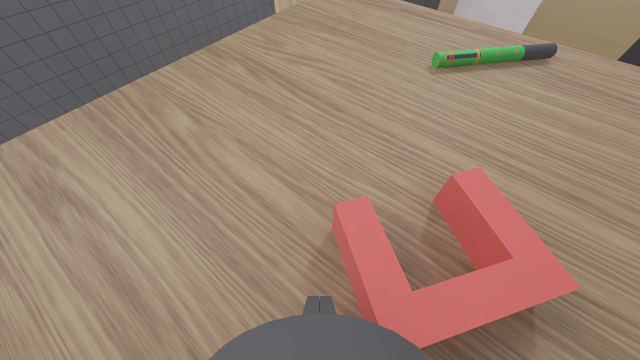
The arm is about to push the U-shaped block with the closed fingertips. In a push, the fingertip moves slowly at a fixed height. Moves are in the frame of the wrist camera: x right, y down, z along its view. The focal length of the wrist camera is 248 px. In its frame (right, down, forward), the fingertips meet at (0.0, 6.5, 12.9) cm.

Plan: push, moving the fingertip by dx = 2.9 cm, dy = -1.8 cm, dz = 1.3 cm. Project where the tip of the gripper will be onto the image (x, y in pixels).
(369, 263)

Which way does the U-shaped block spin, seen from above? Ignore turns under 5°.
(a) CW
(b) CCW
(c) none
a
